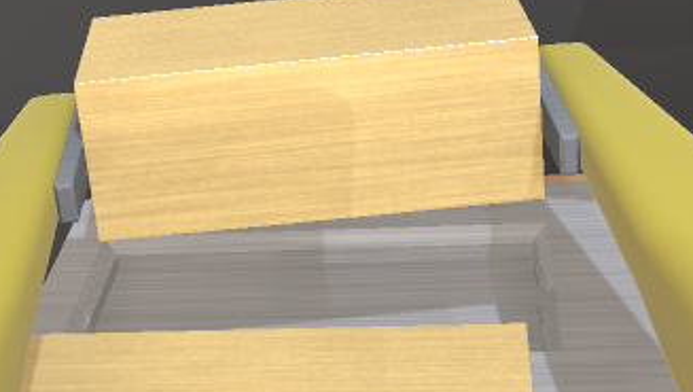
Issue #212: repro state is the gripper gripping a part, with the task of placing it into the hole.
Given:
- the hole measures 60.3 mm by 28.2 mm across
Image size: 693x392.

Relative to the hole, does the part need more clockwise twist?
Yes.
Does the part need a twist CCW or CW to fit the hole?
It needs a 7° twist CW.
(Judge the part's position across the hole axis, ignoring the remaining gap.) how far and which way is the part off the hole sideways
2.3 mm right
